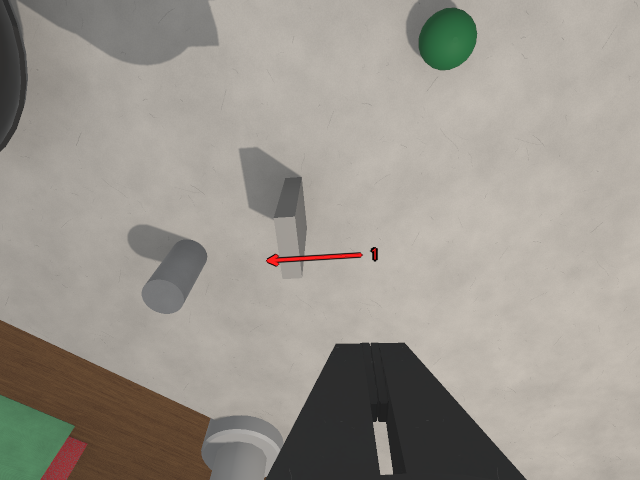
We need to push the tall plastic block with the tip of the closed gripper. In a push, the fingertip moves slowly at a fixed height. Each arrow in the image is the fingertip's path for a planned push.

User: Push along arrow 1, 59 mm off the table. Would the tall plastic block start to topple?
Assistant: Yes
